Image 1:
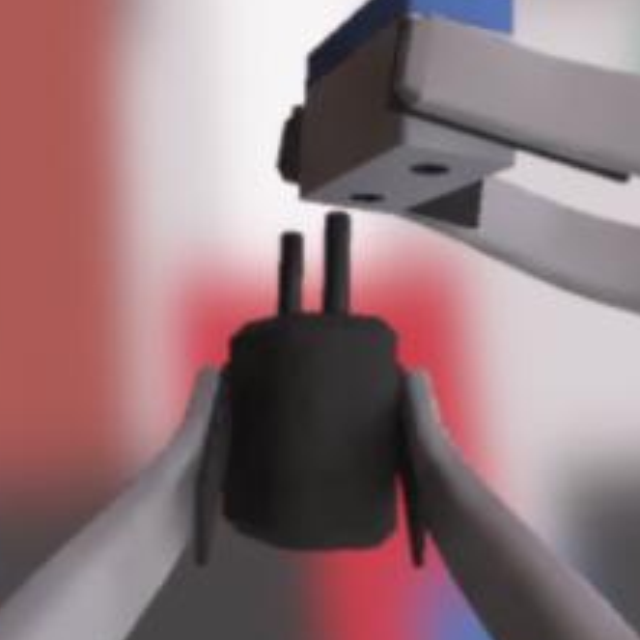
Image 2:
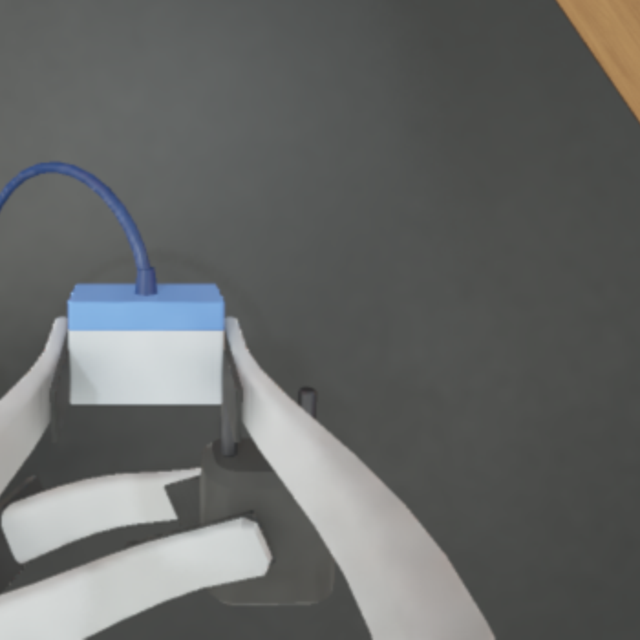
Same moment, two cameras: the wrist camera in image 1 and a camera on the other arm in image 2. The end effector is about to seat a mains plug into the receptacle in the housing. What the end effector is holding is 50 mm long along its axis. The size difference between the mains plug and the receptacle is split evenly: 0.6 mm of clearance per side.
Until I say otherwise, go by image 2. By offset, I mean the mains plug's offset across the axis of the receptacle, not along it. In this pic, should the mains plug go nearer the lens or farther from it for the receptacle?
Nearer
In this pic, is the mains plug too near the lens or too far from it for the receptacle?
Too far
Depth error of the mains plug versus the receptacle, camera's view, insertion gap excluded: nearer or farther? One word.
farther
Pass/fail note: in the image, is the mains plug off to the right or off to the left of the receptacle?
Off to the right
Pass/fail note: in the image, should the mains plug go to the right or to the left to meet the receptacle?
To the left
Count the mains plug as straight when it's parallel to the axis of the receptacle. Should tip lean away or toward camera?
toward
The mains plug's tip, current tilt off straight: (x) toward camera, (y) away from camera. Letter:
y
